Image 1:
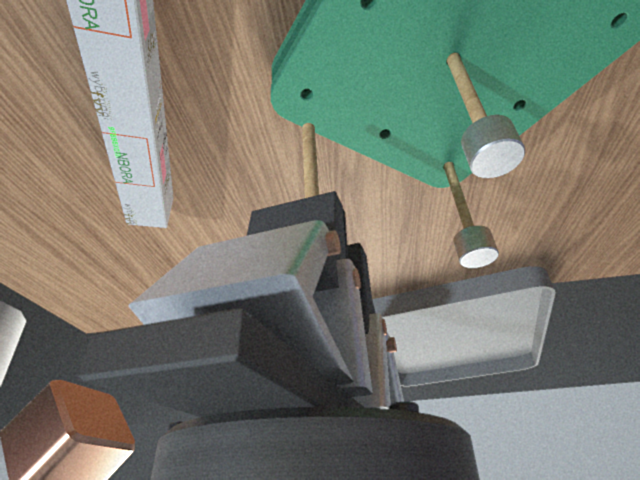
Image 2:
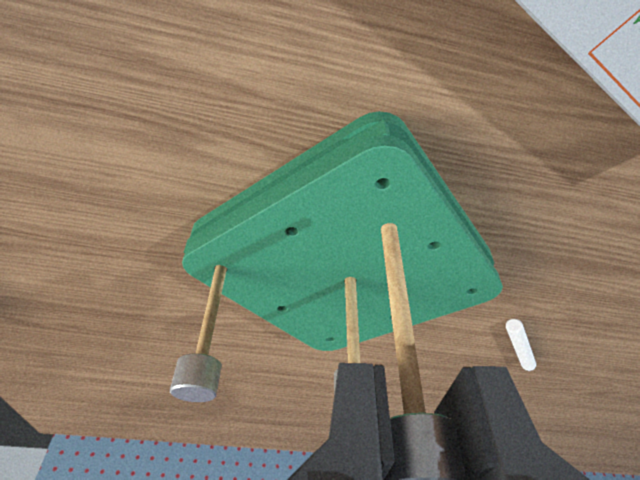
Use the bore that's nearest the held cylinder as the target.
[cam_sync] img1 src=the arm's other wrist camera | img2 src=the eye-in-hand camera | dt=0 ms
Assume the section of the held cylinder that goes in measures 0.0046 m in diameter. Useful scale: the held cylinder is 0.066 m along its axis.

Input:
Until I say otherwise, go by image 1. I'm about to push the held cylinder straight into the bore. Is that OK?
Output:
Yes. It's lined up and straight, so push it straight in.
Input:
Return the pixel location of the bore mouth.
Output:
[306, 94]
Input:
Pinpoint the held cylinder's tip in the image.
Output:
[308, 128]
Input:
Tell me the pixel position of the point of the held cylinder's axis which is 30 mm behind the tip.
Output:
[311, 190]
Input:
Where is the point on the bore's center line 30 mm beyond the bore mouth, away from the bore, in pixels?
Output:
[309, 147]
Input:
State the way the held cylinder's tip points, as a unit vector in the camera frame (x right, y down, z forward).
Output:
[-0.05, -0.82, 0.57]
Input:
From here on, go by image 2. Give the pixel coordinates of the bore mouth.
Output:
[382, 184]
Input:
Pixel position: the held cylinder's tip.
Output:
[388, 228]
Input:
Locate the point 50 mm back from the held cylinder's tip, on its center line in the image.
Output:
[412, 399]
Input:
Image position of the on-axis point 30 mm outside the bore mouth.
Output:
[392, 254]
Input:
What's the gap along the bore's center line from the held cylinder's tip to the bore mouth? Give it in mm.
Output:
20.0 mm
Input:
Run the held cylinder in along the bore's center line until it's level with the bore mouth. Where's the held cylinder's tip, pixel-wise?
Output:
[382, 184]
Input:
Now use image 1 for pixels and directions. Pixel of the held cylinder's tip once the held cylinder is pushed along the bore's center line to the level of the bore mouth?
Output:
[306, 94]
